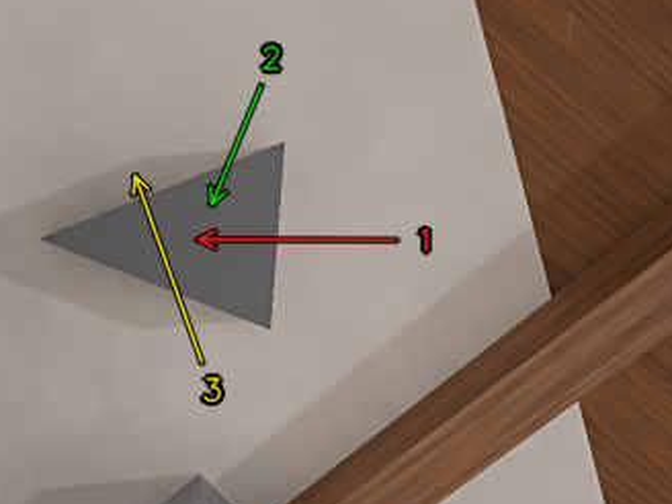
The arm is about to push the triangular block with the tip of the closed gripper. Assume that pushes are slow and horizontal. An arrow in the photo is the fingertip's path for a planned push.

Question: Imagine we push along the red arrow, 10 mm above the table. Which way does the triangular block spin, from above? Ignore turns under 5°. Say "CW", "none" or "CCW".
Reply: none
